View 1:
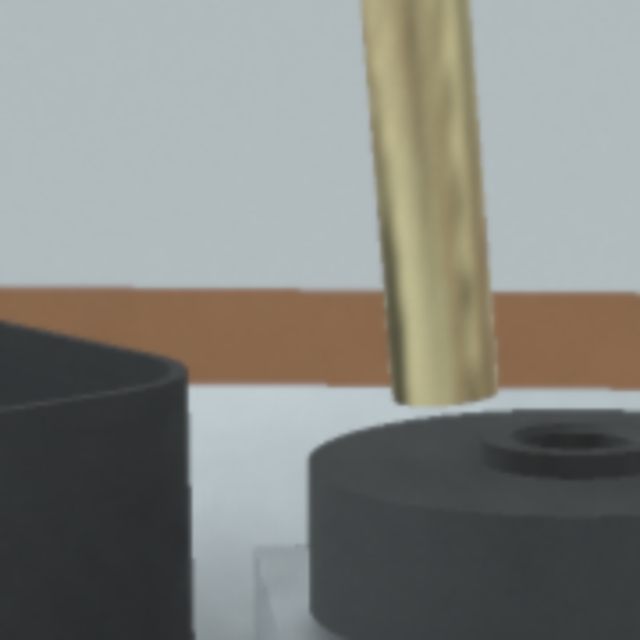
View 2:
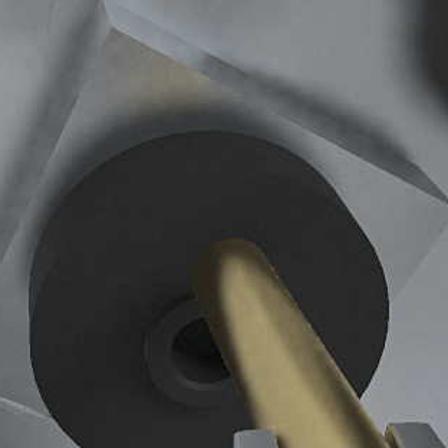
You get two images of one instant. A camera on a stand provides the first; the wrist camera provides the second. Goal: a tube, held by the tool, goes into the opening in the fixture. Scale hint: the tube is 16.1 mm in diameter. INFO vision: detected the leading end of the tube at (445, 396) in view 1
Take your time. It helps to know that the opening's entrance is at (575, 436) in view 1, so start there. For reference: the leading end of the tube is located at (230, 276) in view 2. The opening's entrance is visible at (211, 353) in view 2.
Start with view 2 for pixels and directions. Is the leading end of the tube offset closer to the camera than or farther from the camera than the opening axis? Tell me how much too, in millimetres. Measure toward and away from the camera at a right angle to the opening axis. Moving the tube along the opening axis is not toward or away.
closer, 21 mm

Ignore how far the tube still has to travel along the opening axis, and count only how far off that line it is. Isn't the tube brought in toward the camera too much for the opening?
Yes

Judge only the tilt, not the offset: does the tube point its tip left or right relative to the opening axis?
left

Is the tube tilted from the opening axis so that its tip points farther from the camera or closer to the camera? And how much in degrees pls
farther, 2.6°

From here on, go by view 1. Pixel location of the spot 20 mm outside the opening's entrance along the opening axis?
(576, 306)

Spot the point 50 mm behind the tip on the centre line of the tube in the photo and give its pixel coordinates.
(419, 59)

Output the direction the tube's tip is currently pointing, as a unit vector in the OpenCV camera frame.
[0.07, 0.95, 0.31]

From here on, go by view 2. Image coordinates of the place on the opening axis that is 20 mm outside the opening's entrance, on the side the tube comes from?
(226, 403)

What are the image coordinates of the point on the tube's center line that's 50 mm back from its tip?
(298, 401)

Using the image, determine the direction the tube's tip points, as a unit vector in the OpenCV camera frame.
[-0.15, -0.54, 0.83]

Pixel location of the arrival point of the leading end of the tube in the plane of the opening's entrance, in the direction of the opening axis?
(222, 257)

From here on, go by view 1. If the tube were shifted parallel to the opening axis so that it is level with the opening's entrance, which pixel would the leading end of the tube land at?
(445, 451)
